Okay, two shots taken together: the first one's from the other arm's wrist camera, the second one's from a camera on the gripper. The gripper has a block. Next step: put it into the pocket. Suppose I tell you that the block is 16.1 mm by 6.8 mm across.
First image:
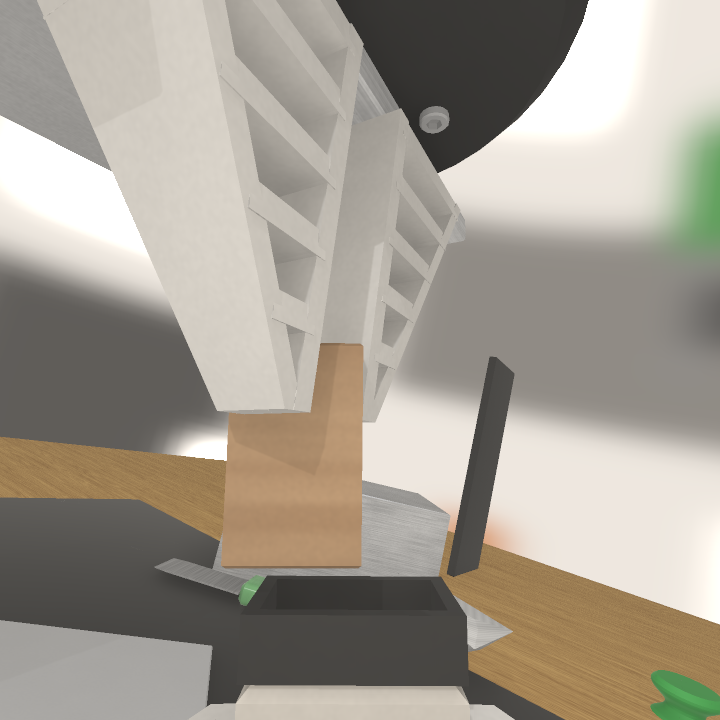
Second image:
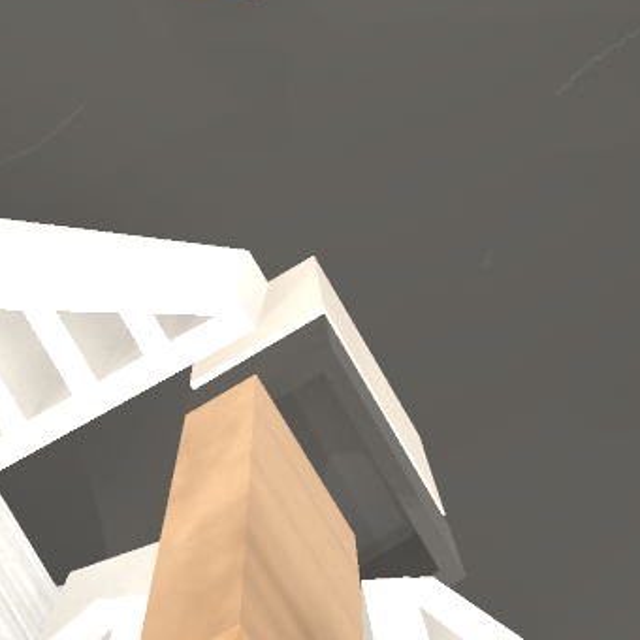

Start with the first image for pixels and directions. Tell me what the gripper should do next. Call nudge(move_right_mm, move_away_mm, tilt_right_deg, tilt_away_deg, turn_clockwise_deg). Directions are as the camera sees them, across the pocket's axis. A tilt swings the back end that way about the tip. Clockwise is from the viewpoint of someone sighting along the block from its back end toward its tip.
nudge(7.3, 1.1, 0, 2, 1)
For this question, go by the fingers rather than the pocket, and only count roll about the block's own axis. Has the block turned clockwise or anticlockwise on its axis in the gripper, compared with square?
anticlockwise
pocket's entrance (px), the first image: (354, 593)
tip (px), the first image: (294, 560)
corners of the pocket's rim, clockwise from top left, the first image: (277, 579), (430, 580), (447, 610), (259, 609)
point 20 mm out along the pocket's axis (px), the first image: (355, 429)
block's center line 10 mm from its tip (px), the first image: (297, 476)
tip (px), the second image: (270, 472)
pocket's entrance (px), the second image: (325, 505)
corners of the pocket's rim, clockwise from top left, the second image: (209, 439), (323, 371), (439, 570), (327, 637)
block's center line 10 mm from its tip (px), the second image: (268, 559)
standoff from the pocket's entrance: 4 mm
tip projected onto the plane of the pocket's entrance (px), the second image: (269, 444)
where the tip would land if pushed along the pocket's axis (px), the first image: (293, 596)
